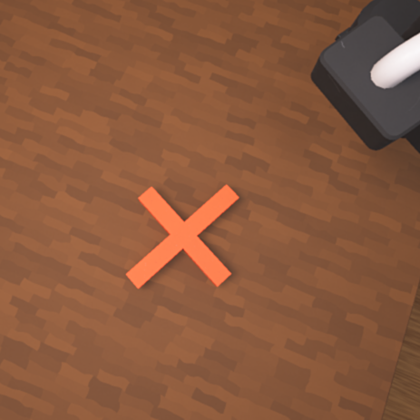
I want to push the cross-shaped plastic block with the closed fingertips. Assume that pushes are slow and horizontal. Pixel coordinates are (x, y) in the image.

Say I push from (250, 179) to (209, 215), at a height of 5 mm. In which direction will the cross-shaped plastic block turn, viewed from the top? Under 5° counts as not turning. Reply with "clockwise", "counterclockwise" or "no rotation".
no rotation
